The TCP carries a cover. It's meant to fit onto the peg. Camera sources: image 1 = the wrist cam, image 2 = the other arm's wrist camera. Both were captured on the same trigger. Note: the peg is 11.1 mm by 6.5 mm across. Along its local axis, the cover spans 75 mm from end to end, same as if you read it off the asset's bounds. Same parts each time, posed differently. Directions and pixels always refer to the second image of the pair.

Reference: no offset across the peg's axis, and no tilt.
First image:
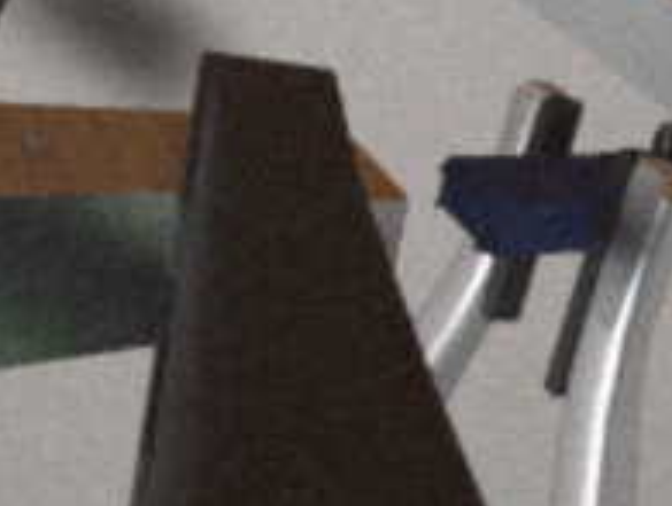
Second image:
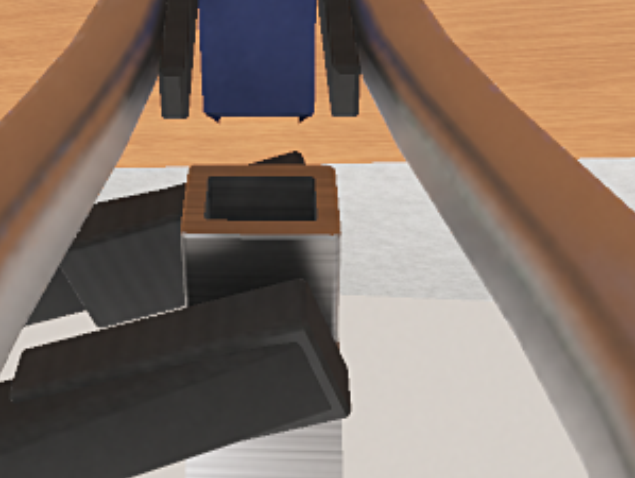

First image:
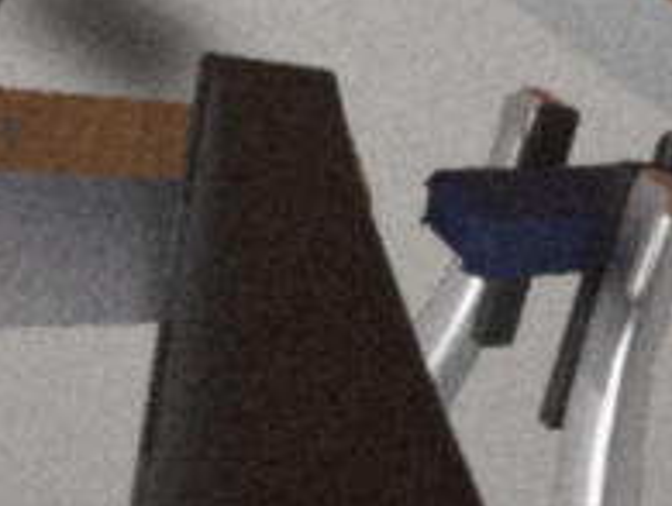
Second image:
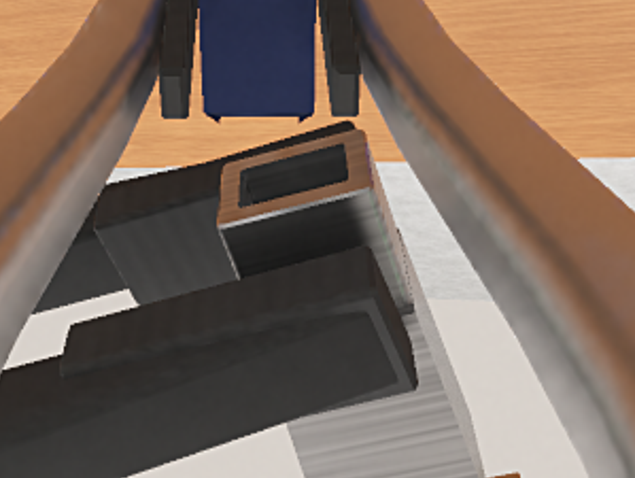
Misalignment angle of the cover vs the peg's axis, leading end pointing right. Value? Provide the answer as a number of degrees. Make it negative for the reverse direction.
-17.4
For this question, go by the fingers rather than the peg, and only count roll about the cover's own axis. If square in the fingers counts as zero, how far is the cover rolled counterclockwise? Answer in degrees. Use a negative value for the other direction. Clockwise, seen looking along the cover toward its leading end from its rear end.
-1.0
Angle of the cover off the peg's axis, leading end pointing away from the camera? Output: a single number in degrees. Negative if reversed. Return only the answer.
5.5
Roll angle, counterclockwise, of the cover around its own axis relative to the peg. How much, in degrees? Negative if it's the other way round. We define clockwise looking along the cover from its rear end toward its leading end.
-0.7
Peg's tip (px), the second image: [259, 107]

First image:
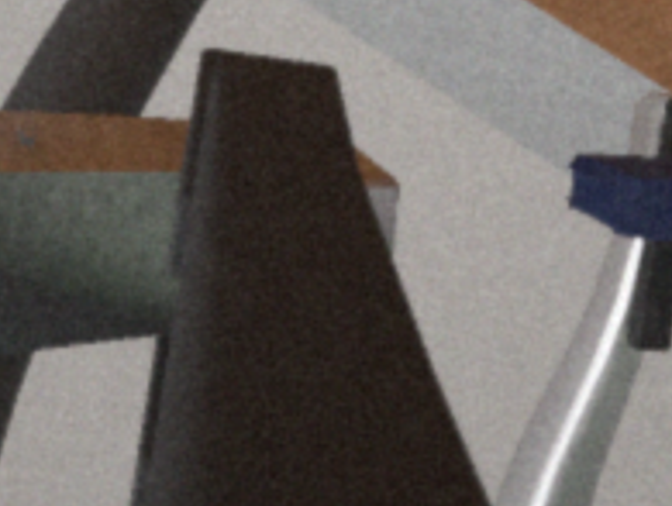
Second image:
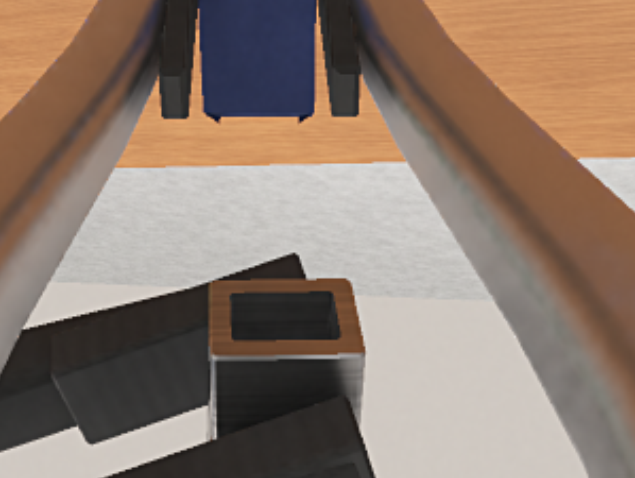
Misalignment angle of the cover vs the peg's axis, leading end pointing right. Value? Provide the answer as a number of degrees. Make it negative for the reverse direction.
1.5
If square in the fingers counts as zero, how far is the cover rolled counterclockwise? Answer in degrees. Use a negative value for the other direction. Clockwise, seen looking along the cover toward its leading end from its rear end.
8.5
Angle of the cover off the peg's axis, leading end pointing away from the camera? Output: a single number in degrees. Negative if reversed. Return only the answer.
2.5
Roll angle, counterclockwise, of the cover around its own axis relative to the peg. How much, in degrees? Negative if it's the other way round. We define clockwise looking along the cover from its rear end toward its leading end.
-4.2
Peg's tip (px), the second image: [259, 107]
